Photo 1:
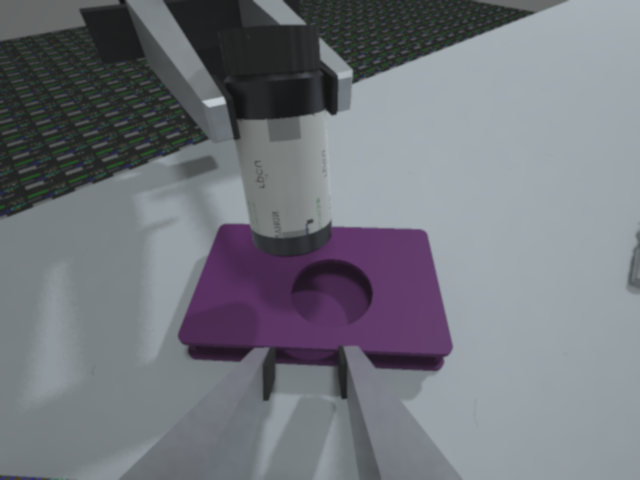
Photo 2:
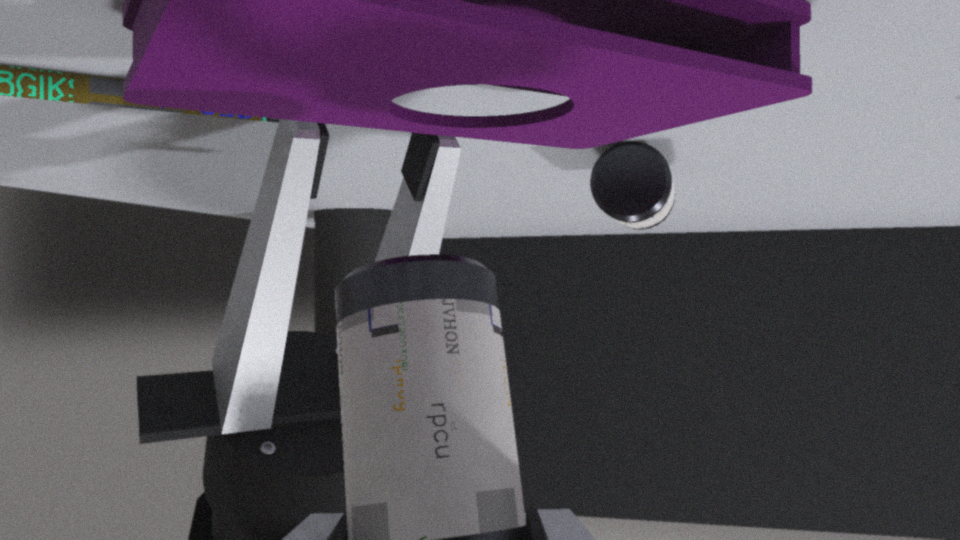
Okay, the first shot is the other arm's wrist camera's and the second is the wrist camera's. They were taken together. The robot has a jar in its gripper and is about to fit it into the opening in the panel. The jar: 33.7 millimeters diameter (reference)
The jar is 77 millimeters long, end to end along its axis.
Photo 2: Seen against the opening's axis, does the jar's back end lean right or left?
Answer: Right

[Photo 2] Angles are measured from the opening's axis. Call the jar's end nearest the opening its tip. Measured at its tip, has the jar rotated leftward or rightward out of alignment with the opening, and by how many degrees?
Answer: Leftward, 5°

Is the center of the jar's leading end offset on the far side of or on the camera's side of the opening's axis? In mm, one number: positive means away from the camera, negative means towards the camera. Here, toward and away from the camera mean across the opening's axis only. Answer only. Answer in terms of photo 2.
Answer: -8

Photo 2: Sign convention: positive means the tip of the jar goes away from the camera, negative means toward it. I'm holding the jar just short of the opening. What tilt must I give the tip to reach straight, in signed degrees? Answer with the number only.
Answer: -17

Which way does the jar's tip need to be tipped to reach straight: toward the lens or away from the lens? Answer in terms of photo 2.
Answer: Toward the lens, by 17°.

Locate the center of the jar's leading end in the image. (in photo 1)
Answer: (293, 238)

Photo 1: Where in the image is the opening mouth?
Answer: (331, 290)

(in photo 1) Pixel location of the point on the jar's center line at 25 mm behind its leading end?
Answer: (286, 183)

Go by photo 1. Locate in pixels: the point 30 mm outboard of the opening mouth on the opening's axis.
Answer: (332, 251)

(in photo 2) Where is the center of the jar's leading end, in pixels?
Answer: (415, 277)

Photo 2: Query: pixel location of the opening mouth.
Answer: (480, 109)

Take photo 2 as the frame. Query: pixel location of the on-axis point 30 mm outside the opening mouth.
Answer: (482, 242)

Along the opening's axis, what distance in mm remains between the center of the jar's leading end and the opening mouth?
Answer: 38 mm

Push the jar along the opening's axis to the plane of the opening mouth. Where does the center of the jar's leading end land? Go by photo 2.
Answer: (413, 100)

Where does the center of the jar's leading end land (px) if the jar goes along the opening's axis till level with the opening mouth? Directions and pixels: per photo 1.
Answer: (298, 289)

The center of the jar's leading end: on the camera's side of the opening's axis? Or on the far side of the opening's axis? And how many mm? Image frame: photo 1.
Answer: 2 mm to the far side

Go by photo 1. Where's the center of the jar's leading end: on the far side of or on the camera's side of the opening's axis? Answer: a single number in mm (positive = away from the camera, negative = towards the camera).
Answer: 2
